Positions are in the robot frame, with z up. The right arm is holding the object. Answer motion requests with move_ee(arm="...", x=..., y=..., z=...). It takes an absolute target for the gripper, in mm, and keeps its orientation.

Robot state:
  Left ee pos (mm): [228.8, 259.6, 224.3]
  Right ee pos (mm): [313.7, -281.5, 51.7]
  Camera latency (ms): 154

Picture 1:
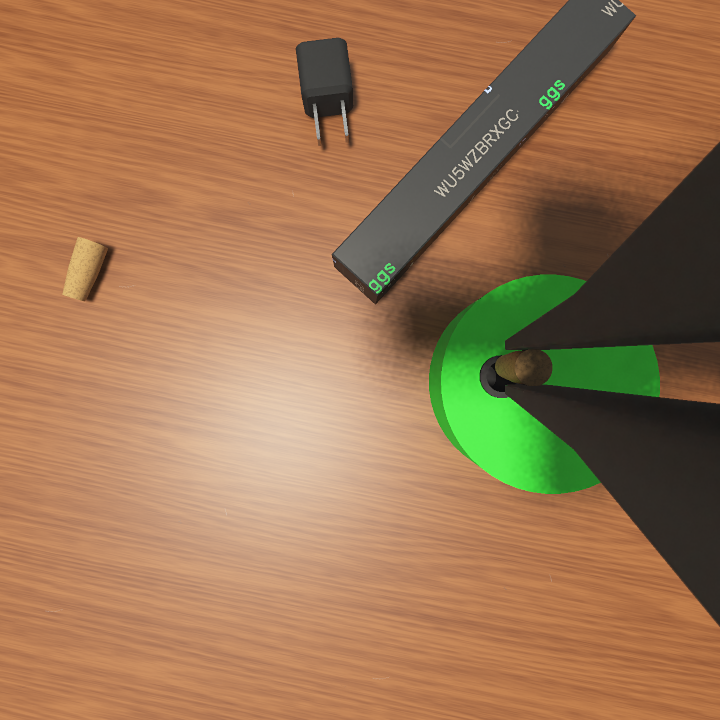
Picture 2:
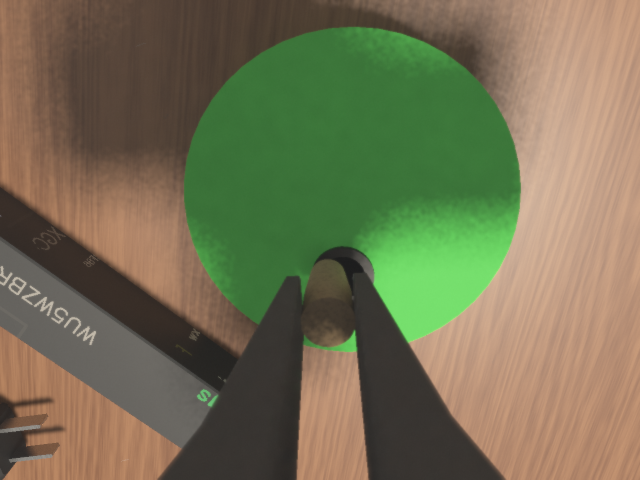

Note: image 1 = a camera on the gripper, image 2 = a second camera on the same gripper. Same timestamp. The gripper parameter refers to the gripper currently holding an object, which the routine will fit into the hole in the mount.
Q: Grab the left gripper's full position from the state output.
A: [228.8, 259.6, 224.3]
